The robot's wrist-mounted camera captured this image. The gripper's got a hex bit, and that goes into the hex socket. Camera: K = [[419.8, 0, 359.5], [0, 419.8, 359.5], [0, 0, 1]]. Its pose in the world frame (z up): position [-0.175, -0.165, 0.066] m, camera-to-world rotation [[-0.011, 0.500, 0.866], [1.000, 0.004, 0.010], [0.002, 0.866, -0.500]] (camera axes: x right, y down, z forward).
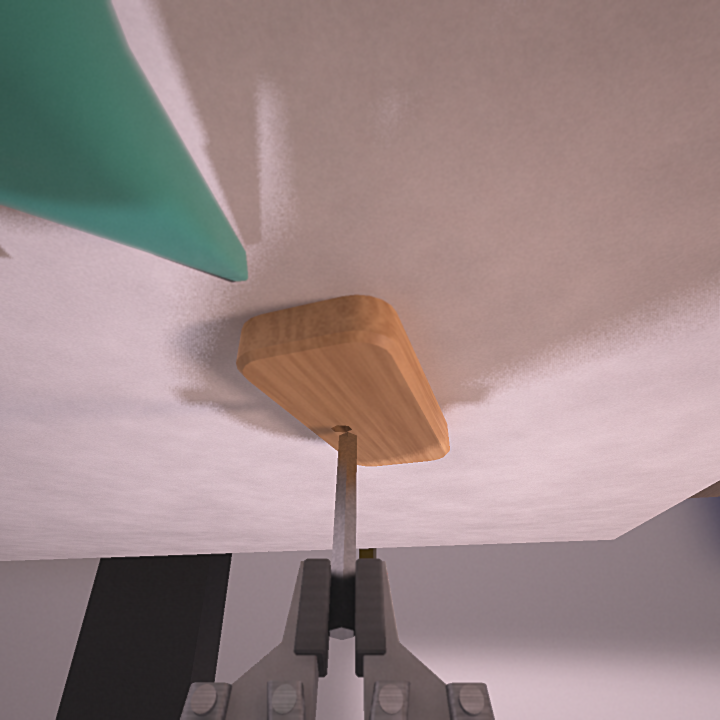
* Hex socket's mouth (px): (341, 428)
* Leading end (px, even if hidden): (348, 438)
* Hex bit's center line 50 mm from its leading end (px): (343, 580)
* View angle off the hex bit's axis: 45 degrees
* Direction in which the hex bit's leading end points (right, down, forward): [0.00, -0.56, 0.83]
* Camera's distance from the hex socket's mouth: 15.0 cm
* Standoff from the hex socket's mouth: 3.5 mm
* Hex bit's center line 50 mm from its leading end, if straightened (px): (346, 603)
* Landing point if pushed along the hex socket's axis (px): (348, 428)
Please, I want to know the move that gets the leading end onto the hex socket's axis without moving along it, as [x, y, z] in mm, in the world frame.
[-0.1, -2.4, 0.0]
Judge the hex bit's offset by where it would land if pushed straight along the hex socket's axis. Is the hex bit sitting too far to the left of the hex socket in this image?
No
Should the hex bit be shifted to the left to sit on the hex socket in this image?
Yes
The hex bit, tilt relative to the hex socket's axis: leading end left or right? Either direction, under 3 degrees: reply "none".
none
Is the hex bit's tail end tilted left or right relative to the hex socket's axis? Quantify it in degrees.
Left, 1 degree
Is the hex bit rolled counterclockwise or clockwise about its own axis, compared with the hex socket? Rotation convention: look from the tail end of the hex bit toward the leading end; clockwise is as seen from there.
Clockwise
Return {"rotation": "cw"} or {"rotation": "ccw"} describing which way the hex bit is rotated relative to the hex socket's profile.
{"rotation": "cw"}
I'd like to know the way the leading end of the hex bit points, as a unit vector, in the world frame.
[0.44, 0.01, -0.90]
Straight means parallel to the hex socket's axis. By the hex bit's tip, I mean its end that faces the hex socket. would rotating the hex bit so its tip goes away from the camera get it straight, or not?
no
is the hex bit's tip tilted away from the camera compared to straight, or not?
yes
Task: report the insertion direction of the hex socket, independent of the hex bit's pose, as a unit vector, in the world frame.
[0.00, 0.00, -1.00]
